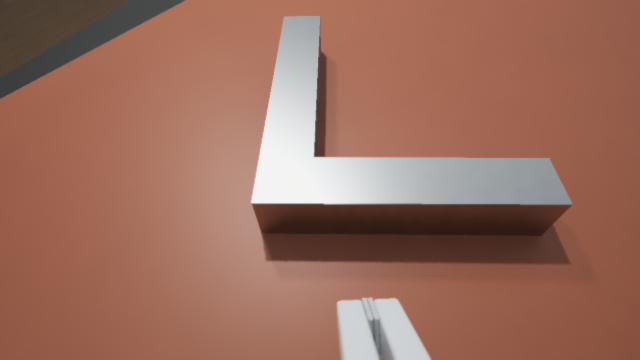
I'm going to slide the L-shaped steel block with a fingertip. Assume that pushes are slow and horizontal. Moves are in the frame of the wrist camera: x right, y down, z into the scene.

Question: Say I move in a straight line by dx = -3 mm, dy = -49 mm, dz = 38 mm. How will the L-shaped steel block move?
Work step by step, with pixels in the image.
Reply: The push goes from (367, 314) to (348, 171).
In the image, it goes mostly up.
The center of mass is at (342, 137). Projected to the push's height, it's at (342, 125).
The push's line passes through the center of mass.
Pushing up, through the center of mass, slides it with almost no turn.
Answer: It slides along with almost no turn.
